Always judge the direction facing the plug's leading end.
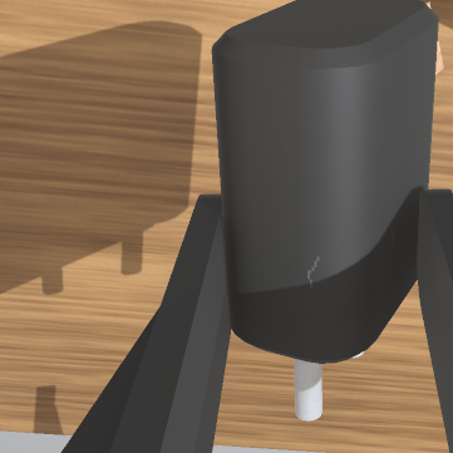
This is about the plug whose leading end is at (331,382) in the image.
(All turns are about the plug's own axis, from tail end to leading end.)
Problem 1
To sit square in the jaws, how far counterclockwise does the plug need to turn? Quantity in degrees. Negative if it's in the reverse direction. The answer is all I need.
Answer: -24
